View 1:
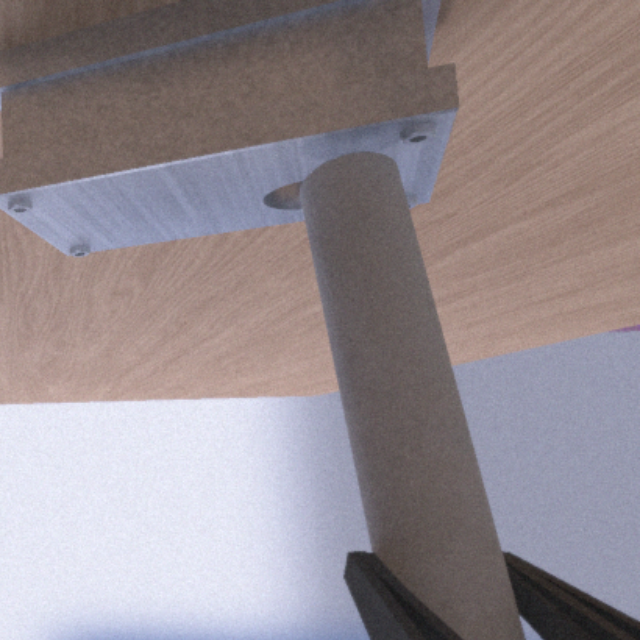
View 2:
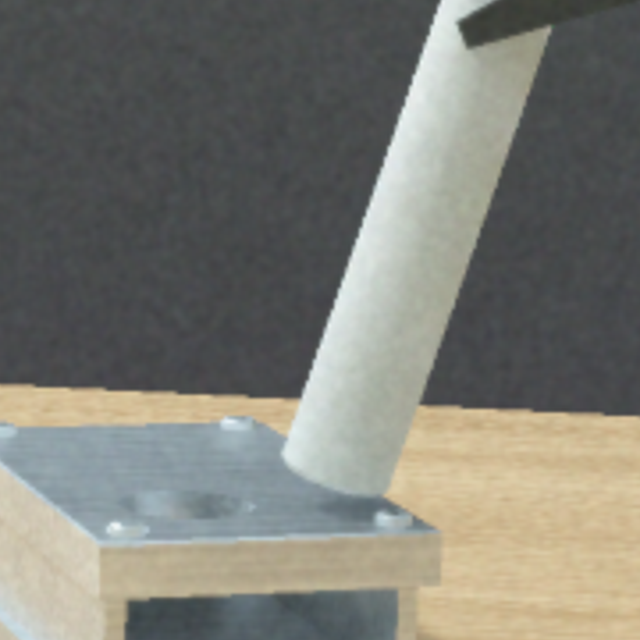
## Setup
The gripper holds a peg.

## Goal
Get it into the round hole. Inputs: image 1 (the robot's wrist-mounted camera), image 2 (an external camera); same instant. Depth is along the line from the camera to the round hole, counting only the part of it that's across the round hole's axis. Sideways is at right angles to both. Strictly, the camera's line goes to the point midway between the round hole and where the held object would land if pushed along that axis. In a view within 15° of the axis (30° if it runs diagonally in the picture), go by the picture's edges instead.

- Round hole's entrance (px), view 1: (312, 194)
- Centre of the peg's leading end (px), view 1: (346, 177)
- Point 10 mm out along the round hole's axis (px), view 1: (316, 241)
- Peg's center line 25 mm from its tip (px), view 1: (375, 300)
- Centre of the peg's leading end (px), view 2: (332, 478)
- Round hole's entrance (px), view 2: (186, 504)
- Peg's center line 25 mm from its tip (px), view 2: (389, 317)
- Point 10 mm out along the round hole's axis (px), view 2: (188, 436)
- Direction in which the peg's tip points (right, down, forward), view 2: [-0.33, 0.94, 0.07]
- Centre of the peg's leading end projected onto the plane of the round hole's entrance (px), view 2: (331, 508)
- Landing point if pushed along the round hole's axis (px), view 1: (344, 154)
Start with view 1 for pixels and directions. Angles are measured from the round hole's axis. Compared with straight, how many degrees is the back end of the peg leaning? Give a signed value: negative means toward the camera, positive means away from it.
-16°
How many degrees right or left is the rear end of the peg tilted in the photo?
6° right.
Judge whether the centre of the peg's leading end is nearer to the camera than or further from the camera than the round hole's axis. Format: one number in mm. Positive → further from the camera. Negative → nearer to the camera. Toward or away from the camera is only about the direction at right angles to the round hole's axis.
-20.2
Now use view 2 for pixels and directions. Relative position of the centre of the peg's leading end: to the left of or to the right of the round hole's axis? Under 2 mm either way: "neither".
Right
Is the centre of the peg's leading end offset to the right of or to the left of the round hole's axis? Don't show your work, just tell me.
Right
